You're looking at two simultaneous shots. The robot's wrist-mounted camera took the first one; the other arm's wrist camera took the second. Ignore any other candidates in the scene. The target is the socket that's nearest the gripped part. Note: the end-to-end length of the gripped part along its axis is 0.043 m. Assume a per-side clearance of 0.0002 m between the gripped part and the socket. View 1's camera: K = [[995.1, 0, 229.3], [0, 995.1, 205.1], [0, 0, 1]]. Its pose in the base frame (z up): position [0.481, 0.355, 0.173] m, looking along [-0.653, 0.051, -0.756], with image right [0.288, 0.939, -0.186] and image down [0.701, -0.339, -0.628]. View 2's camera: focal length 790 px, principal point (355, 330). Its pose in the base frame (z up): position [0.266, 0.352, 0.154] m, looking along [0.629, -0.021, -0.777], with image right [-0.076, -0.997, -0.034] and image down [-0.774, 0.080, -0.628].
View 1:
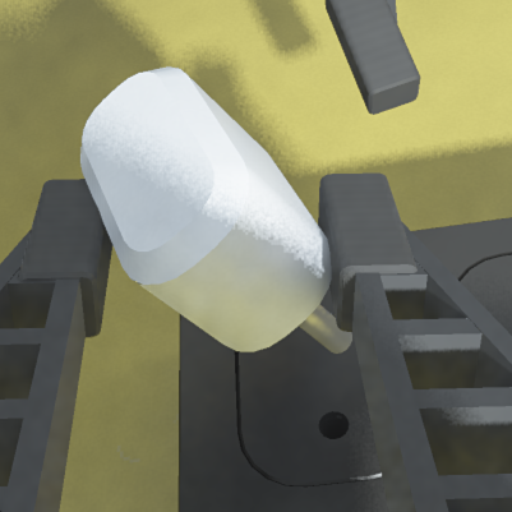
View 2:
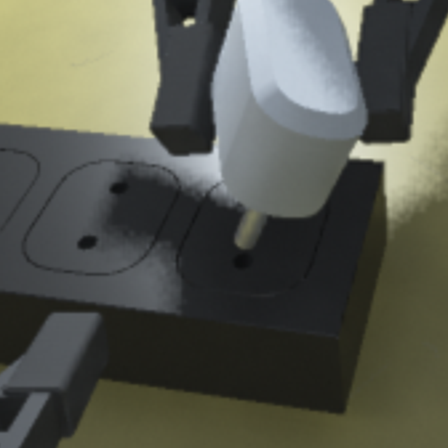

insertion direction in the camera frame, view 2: [0.03, 0.63, 0.78]
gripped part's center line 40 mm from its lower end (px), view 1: (157, 167)
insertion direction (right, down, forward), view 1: [0.19, 0.63, 0.76]
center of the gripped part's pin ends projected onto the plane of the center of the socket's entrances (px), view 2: (248, 249)
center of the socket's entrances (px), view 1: (328, 372)
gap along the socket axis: 13 mm
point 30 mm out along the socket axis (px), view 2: (234, 122)
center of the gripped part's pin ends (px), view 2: (239, 206)

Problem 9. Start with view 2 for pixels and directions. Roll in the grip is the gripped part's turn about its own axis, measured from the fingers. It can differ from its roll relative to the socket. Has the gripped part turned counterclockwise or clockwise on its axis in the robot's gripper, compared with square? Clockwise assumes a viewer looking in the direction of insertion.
counterclockwise
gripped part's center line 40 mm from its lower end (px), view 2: (302, 56)

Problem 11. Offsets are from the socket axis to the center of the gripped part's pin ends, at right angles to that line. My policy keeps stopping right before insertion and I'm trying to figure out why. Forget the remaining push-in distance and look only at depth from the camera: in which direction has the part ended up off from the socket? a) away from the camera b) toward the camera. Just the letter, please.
b
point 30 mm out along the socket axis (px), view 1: (304, 265)
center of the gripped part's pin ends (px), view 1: (315, 300)

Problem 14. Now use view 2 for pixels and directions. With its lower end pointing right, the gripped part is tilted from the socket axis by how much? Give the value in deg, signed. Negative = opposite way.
-23

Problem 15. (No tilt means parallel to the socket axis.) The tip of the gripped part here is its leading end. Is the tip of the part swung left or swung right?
It's swung left.

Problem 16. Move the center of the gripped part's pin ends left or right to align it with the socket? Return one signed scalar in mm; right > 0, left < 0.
+2

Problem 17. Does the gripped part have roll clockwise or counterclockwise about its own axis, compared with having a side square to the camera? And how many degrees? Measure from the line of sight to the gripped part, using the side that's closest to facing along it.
counterclockwise, 22 degrees
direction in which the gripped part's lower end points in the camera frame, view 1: [0.58, 0.50, 0.65]
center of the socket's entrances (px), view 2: (254, 231)
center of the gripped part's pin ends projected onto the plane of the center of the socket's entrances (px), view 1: (324, 342)

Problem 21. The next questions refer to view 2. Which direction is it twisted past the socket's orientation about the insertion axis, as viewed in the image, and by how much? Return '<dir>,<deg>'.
counterclockwise,22

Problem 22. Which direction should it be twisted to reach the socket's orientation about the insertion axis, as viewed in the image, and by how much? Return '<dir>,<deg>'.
clockwise,22

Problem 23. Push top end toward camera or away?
away

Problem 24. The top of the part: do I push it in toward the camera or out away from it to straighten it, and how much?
Out away from the camera, 9 degrees
